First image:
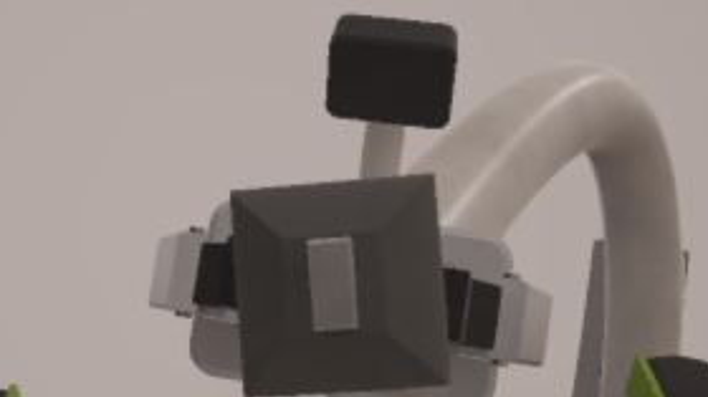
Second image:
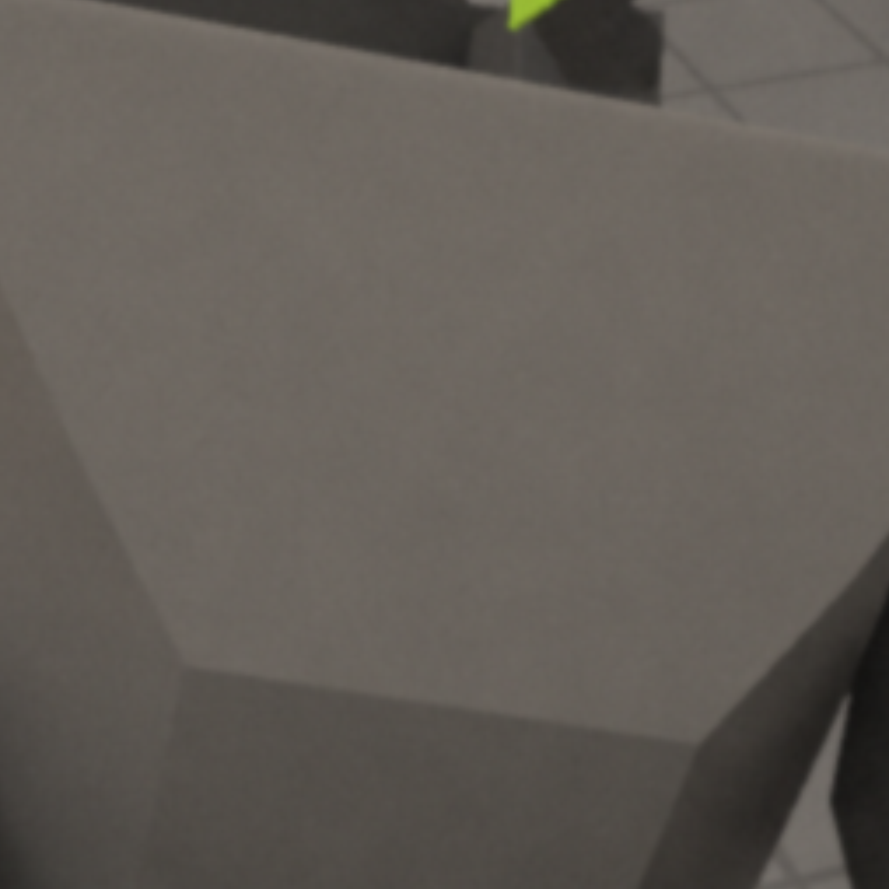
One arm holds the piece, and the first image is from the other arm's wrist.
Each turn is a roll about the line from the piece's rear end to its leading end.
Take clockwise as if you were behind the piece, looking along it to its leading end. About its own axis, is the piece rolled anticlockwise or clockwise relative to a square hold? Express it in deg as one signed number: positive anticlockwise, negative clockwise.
-13
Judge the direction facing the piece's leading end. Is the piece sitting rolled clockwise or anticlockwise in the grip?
Anticlockwise
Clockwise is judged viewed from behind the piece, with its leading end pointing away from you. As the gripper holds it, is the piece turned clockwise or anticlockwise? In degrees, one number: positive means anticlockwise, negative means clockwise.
-13
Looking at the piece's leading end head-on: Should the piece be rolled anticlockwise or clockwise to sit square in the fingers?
Clockwise
